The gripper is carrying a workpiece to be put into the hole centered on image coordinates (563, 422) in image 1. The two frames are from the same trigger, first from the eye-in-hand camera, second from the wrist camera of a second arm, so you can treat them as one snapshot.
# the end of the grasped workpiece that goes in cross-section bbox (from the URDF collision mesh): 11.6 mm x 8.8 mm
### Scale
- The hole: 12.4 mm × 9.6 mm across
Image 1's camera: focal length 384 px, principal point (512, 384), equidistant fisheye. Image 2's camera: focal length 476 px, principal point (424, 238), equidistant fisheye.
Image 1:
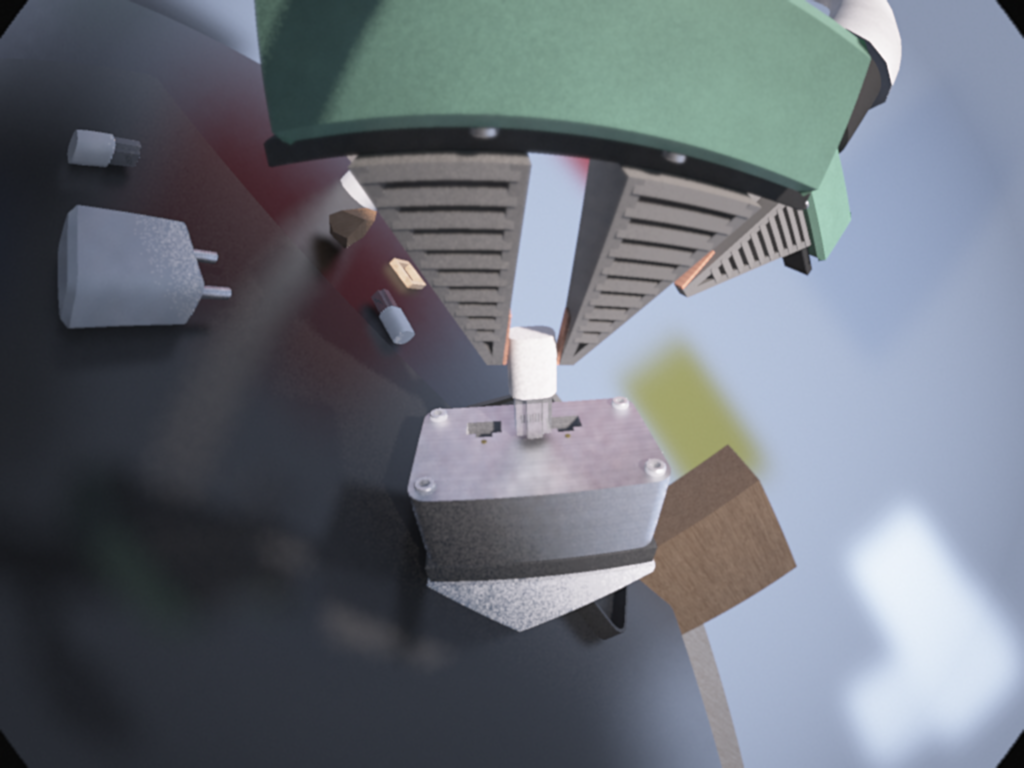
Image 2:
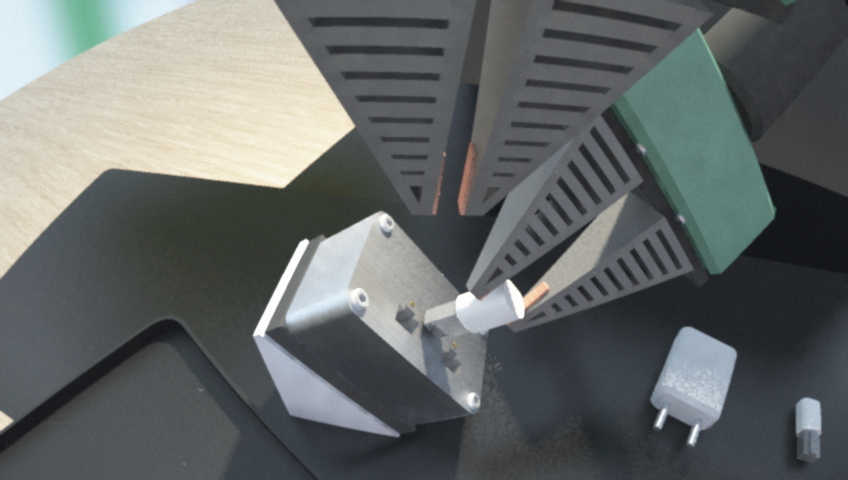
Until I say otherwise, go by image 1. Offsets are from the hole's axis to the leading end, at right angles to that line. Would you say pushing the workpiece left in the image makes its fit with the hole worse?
Yes
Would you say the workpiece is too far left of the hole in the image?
Yes
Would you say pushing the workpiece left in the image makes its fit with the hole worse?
Yes
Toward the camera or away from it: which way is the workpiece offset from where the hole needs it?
Toward
